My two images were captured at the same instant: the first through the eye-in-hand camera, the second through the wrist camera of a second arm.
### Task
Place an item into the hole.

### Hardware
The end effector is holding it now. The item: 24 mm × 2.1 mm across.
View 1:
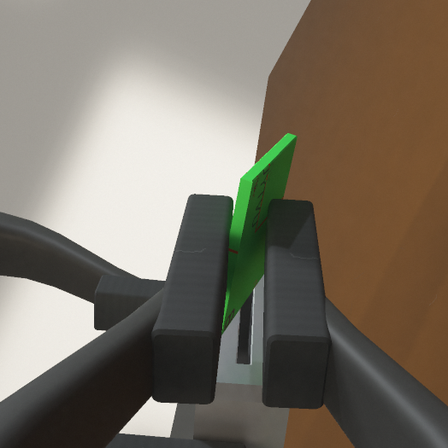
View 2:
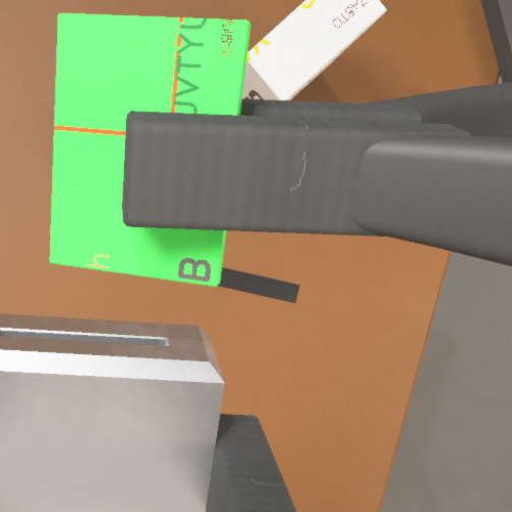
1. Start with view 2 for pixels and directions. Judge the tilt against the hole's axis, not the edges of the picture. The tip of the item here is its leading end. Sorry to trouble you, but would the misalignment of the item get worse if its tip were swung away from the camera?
No
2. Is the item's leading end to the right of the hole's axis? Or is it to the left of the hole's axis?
right
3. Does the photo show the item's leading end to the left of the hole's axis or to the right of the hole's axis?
right
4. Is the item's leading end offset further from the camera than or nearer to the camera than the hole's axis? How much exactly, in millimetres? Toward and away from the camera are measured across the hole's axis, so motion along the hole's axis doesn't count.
nearer, 1.5 mm
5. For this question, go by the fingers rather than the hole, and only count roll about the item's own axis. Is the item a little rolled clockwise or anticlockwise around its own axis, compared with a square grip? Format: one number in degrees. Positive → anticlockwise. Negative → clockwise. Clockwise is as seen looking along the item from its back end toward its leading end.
-20
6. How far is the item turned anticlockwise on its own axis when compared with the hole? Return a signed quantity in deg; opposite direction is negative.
-20
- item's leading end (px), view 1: (240, 299)
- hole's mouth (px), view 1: (245, 321)
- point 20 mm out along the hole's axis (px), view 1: (254, 242)
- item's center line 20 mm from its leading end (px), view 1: (259, 212)
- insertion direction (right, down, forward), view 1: [-0.11, 0.90, 0.42]
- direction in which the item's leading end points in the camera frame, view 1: [-0.20, 0.89, 0.41]
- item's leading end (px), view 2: (132, 273)
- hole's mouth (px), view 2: (83, 336)
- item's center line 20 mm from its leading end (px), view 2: (144, 120)
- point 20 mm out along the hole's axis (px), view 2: (91, 200)
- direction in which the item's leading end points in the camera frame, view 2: [-0.06, 0.93, 0.36]
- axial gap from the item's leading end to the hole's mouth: 10.7 mm
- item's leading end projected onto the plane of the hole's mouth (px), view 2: (126, 344)
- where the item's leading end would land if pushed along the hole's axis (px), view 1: (236, 341)
